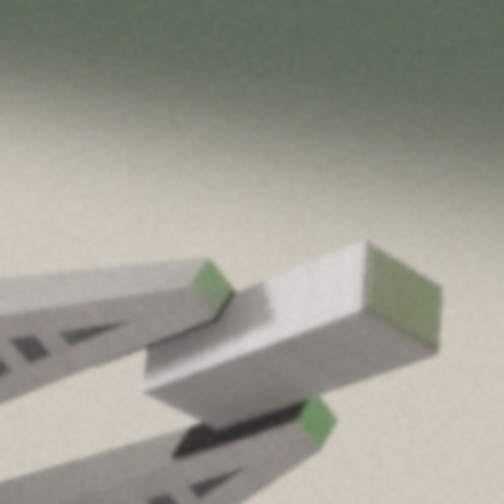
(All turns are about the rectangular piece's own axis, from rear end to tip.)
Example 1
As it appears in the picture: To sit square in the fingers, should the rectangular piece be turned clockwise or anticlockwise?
Clockwise
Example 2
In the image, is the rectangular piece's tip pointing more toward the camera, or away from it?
Toward
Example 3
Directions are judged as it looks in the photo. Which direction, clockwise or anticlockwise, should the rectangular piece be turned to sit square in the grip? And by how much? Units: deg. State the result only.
Clockwise, 26.2 degrees
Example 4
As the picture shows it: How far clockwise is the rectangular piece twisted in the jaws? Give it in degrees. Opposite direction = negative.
-26.2
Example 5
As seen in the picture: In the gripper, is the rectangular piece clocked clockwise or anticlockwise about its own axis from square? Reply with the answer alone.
Anticlockwise
